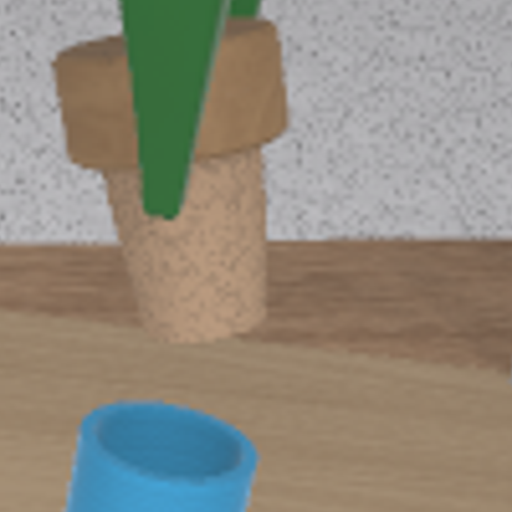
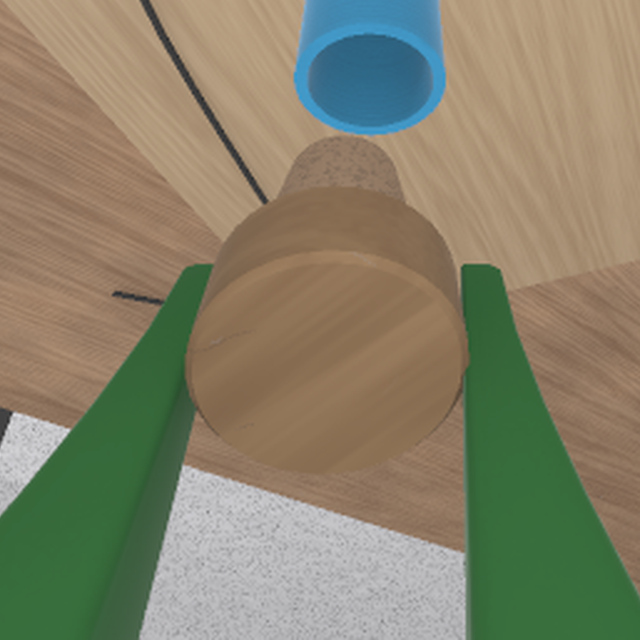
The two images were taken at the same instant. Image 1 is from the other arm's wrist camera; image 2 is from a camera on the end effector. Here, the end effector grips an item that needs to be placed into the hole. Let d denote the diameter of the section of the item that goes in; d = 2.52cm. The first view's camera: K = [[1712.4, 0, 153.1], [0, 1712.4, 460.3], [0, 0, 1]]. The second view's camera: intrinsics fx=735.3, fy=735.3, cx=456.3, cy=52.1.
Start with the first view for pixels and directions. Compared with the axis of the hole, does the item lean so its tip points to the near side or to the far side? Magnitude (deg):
4° to the near side
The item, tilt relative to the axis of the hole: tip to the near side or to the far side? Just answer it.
near side
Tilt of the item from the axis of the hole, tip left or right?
right
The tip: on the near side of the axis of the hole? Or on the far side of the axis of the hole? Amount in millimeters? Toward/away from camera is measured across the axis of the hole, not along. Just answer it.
5 mm to the near side
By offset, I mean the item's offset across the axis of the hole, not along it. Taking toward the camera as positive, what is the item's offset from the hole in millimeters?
5 mm
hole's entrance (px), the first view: (169, 441)
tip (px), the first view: (206, 323)
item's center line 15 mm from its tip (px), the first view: (192, 234)
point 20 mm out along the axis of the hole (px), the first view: (190, 335)
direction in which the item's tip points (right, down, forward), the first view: [0.15, 0.93, 0.34]
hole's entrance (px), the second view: (370, 83)
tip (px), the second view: (343, 184)
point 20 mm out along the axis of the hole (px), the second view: (368, 155)
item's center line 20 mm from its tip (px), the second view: (338, 249)
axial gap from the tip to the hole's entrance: 25 mm
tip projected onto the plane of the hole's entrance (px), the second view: (348, 92)
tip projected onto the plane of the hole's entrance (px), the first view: (178, 456)
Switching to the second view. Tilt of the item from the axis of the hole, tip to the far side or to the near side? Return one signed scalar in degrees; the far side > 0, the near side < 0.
20
